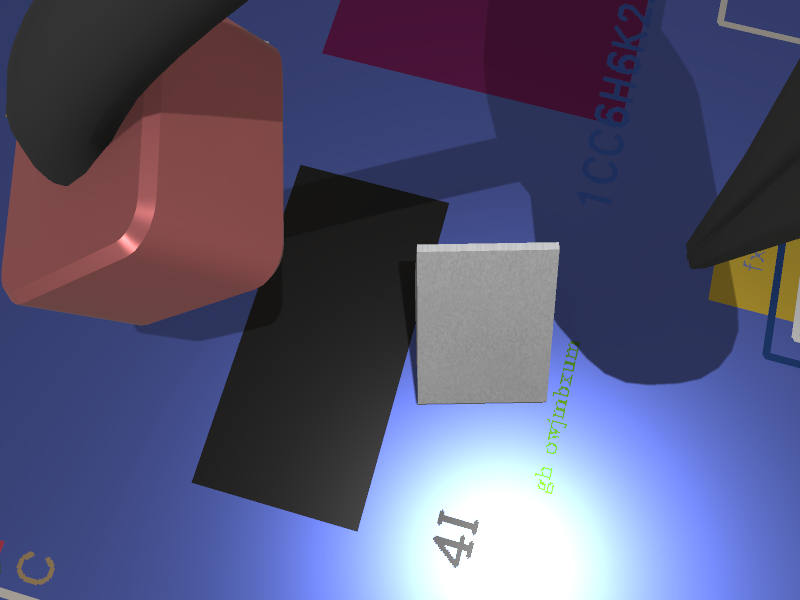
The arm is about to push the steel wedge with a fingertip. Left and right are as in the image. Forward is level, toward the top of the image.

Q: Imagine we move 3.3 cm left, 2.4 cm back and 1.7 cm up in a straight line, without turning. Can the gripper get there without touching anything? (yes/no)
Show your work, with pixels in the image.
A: Path of the gripper's tip: [694, 256] to [604, 325]
Height above the table: 0.8 cm to 2.5 cm
Nothing is in the way.
Answer: yes
